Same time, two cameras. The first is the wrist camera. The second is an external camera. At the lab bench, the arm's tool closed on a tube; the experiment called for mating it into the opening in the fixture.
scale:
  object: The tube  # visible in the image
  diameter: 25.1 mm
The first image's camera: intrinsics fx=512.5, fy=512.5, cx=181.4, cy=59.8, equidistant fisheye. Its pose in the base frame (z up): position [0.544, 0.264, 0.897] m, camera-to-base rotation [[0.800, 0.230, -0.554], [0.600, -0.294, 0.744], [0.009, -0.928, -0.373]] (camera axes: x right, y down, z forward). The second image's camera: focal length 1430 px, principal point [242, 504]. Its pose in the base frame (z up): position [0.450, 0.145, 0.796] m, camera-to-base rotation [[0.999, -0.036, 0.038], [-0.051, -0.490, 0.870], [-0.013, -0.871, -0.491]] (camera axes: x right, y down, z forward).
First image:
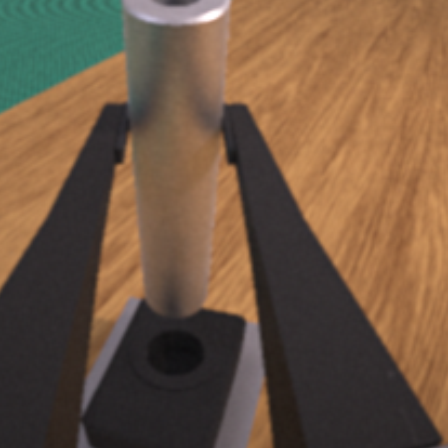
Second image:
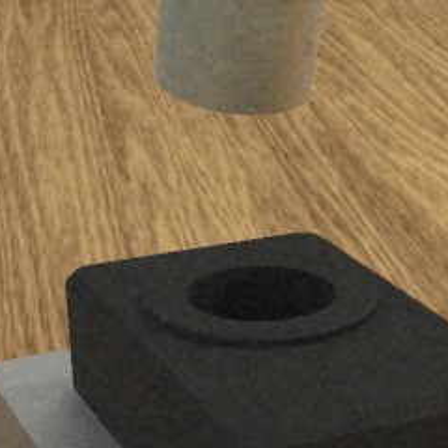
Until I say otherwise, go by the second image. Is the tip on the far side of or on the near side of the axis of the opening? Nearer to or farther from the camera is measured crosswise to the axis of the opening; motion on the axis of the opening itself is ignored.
far side
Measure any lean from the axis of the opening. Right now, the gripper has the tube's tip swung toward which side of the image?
Left
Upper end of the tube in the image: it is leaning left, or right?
right
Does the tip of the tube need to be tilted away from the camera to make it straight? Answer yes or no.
no
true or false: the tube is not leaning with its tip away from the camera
false
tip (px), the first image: [175, 290]
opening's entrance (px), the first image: [175, 352]
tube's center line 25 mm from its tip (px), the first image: [175, 255]
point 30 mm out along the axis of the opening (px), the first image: [175, 309]
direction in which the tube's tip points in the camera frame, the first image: [-0.01, 0.83, 0.55]
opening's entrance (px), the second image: [260, 292]
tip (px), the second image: [232, 81]
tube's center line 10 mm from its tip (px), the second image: [240, 19]
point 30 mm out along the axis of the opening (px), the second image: [259, 112]
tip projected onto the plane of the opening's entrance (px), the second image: [235, 281]
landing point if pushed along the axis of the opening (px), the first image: [175, 340]
